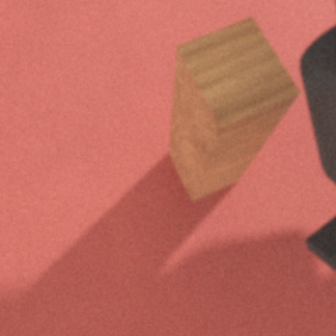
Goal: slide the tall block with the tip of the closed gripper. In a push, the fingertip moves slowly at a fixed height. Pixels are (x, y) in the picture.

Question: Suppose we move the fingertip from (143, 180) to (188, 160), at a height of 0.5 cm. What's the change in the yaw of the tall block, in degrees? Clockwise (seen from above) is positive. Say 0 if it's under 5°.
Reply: 23
